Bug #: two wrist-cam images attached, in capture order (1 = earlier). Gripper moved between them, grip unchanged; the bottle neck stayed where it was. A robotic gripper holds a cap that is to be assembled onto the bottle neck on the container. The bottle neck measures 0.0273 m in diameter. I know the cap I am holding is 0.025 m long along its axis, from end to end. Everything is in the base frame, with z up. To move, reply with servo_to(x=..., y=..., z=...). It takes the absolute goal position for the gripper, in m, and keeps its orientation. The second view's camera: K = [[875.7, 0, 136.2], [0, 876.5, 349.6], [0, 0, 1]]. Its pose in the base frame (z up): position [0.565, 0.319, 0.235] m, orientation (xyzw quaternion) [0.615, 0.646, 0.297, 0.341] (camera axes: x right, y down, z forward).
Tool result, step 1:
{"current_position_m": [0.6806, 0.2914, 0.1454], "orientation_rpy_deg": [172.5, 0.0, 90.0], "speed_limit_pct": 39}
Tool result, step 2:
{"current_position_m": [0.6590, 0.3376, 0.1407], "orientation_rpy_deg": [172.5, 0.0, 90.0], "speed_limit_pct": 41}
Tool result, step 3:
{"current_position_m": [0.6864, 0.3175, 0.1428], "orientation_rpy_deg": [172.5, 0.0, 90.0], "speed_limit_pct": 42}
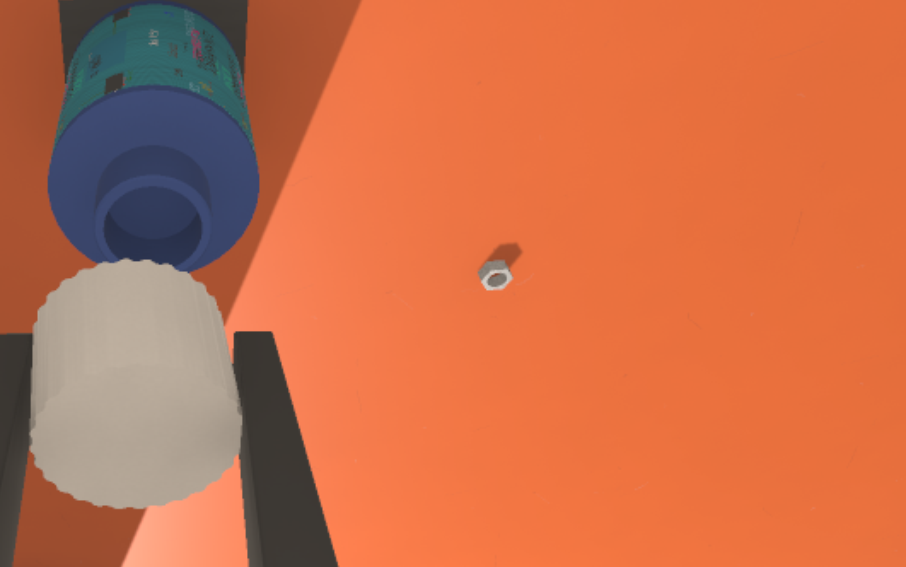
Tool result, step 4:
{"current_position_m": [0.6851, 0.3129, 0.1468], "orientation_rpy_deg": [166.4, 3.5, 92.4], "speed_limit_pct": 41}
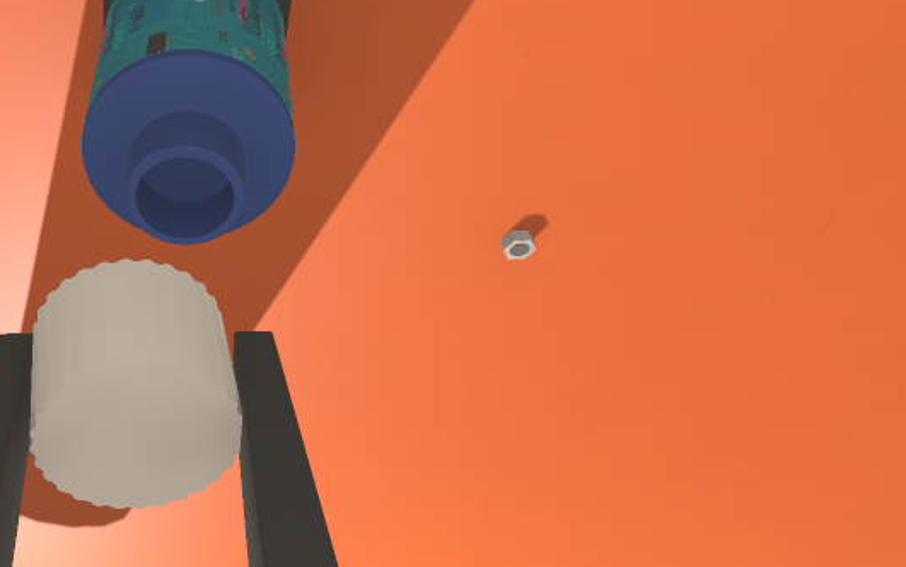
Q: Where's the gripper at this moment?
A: [0.6851, 0.3129, 0.1468]

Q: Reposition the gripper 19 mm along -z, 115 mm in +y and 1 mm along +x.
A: servo_to(x=0.6861, y=0.4279, z=0.1278)
